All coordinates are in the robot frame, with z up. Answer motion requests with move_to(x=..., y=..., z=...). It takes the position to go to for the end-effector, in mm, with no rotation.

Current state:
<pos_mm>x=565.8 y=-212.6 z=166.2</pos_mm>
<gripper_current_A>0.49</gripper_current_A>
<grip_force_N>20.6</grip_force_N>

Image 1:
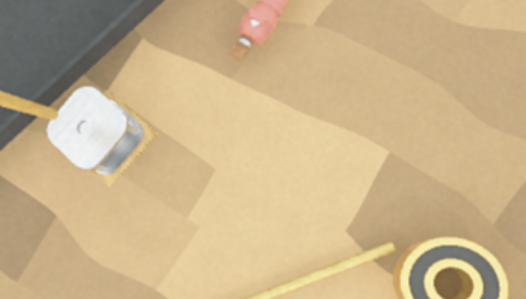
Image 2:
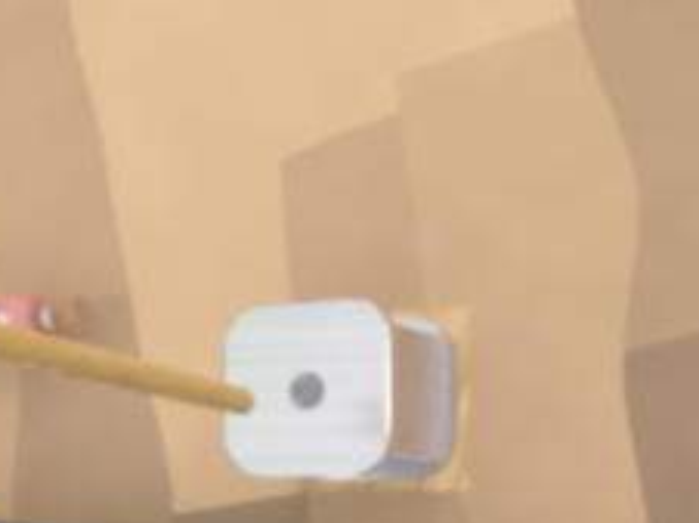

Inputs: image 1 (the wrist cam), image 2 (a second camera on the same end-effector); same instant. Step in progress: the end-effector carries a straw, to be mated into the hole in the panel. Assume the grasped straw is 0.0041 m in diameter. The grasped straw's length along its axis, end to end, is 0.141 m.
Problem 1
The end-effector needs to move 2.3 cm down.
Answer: move_to(x=565.8, y=-212.6, z=143.2)

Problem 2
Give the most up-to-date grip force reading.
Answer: 20.6 N
